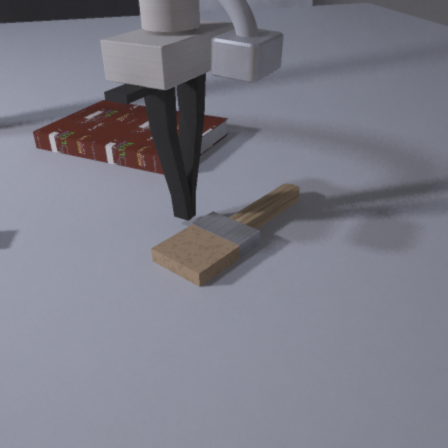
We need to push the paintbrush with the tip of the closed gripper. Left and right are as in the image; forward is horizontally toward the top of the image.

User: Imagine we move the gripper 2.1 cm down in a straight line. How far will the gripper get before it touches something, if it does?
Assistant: About 0.9 cm
